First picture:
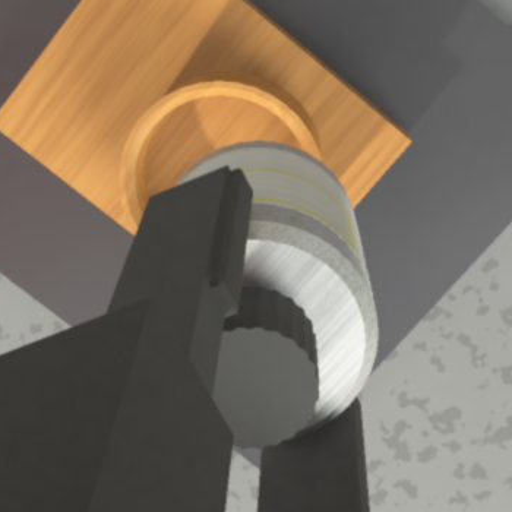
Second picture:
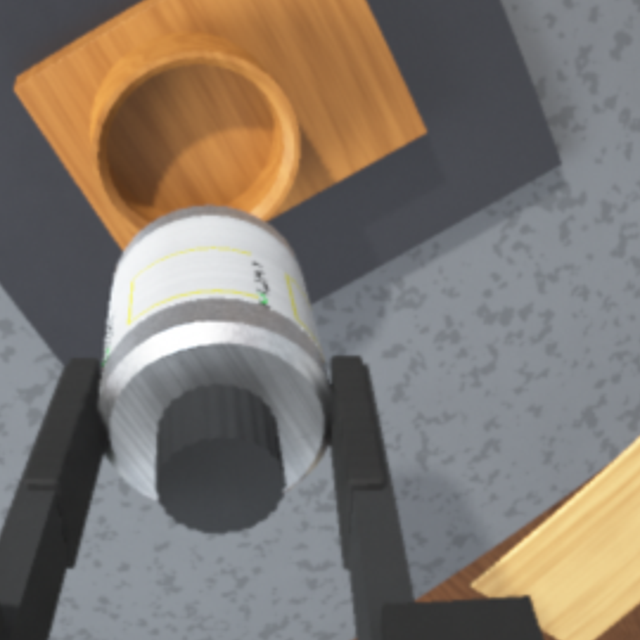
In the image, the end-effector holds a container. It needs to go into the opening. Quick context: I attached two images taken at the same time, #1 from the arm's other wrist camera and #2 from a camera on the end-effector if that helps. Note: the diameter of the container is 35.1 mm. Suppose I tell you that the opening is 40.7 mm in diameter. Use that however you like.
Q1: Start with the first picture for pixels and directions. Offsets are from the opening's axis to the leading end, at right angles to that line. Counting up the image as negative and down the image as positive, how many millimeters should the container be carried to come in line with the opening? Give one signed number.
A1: +1.3 mm
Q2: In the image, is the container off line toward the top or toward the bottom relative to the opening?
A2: Toward the top
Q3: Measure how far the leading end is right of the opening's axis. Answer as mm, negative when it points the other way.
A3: 11.9
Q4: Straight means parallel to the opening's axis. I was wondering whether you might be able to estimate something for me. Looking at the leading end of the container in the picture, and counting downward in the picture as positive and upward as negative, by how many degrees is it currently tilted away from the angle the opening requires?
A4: -5.4°
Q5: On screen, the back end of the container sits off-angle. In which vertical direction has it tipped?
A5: Down
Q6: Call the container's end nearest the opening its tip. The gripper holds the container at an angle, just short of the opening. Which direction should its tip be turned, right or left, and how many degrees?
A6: Right, 2.7 degrees
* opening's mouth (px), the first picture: [221, 184]
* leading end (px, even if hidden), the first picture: [259, 229]
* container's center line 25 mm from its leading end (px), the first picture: [256, 286]
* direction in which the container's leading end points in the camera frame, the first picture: [-0.01, -0.32, 0.95]
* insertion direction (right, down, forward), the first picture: [0.04, -0.23, 0.97]
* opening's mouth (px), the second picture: [197, 154]
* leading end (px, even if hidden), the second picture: [207, 287]
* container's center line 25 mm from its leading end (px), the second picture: [212, 361]
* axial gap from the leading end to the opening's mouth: 42.1 mm
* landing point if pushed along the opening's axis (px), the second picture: [183, 202]
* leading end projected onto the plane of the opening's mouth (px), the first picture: [272, 179]
